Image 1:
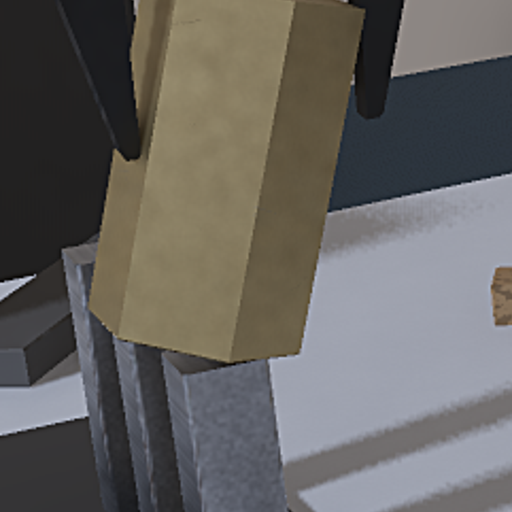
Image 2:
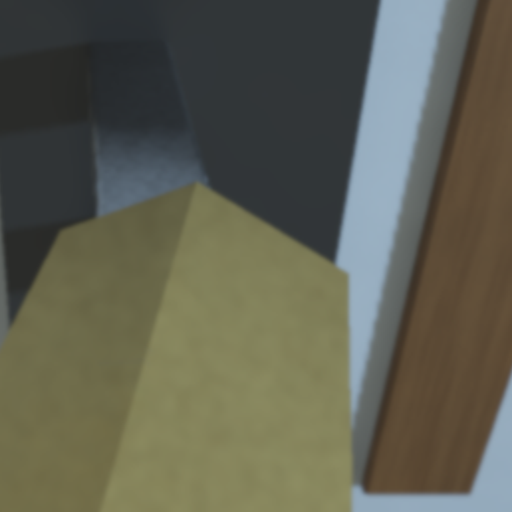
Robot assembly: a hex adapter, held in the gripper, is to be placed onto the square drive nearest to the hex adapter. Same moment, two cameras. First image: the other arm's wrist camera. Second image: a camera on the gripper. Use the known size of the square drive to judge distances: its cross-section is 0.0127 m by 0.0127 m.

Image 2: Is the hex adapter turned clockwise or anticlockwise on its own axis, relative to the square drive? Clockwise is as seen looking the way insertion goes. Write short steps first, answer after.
Across its leading end, its midline runs from x=66, y=289 to x=341, y=336
Matched to the square drive, that would run from x=66, y=284 to x=340, y=341
So it's rolled about 3° anticlockwise
=> anticlockwise

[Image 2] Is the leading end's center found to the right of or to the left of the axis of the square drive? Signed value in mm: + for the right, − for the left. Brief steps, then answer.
Leading end at x=196, y=311, square drive at x=161, y=291
Gap along the axis ≈ 4.3 mm
Pushed straight on, it lands at x=189, y=280
Its miss has a component of 29.5 px to the right
Scale that way ≈ 9.73 px/mm
Offset = 29.5 / 9.73 = 3.0 mm
=> 3.0

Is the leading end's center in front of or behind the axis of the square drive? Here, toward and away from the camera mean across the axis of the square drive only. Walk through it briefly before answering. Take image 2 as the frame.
Image 2: leading end at x=196, y=311, square drive at x=161, y=291
Image 1: leading end at x=193, y=332, square drive at x=214, y=354
Let g be the gap along the axis, d the offset away from image 2's camera, and s the offset to the right in image 2
s ≈ 3.0 mm
In image 2 it looks 2.3 mm out along the axis: 0.69 g + 0.73 d - 0.02 s = 2.3
In image 1 it looks 3.5 mm out along the axis: 0.95 g + 0.28 d - 0.12 s = 3.5
Solving: g = 4.3 mm, d = -0.8 mm
=> in front

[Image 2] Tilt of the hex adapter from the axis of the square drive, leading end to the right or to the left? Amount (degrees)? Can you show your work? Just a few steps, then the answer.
Leading end at x=196, y=311
20 mm back along its center line: x=154, y=493
If it were straight, that would be at x=236, y=508
The difference has a component of 79.0 px to the left
At about 13.38 px/mm, that's 79.0 / 13.38 = 5.9 mm
Its rear end leans asin(5.9 / 20) = 17° that way, so its leading end points to the right
=> right, 17°

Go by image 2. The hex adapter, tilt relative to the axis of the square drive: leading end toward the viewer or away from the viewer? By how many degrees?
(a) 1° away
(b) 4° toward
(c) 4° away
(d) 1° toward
c

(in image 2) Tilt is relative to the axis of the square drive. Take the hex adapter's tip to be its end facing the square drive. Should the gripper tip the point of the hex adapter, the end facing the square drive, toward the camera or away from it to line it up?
Toward the camera

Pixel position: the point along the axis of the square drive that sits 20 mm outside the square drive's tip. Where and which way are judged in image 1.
x=195, y=220

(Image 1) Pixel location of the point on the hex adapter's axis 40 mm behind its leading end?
x=243, y=54

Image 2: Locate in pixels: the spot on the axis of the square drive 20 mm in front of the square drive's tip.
x=189, y=467

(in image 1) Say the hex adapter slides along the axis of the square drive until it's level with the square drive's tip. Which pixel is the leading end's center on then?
x=197, y=361
